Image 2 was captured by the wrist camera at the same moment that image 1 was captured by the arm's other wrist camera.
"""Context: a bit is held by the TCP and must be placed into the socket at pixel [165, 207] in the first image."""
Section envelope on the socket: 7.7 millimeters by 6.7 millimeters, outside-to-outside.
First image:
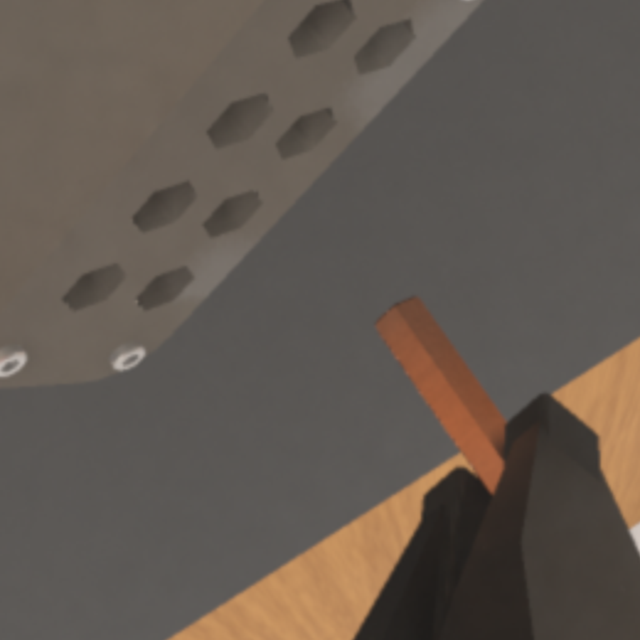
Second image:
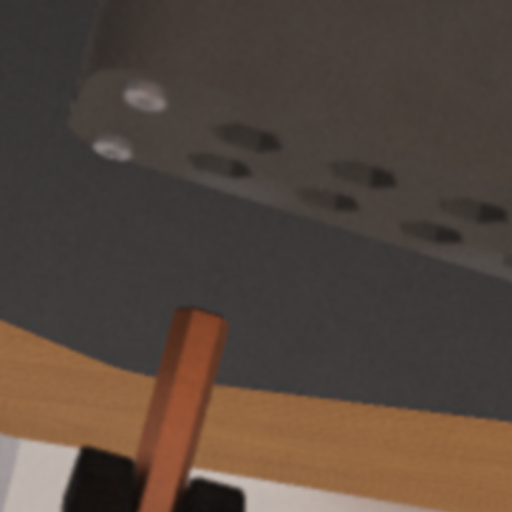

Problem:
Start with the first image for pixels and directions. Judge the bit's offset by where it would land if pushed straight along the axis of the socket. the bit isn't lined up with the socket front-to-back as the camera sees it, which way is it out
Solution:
back, away from the camera

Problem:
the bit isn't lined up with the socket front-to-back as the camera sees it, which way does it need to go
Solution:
forward, toward the camera

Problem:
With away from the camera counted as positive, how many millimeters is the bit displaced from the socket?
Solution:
37.7 mm

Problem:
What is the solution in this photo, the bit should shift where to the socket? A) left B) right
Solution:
A
